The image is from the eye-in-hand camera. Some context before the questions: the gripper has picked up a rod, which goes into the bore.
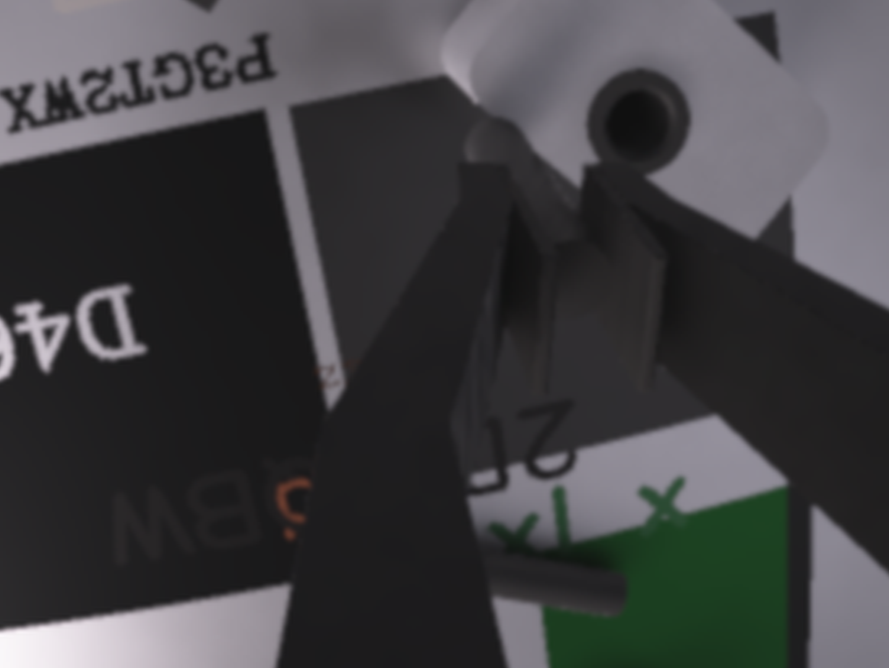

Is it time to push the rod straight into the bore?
Not yet. Tilt the rod's back end 4° right, pivoting on its tip. Shift the rod 28 mm right and 3 mm up in the image. Then guide it straight in.
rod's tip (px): (495, 146)
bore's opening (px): (640, 124)
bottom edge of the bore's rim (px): (638, 156)
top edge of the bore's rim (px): (642, 90)
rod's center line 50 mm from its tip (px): (547, 239)
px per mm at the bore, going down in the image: 5.3
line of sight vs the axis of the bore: 23°
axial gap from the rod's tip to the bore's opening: 2 mm
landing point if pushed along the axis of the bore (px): (492, 143)
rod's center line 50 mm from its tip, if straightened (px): (571, 228)
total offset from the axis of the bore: 28 mm
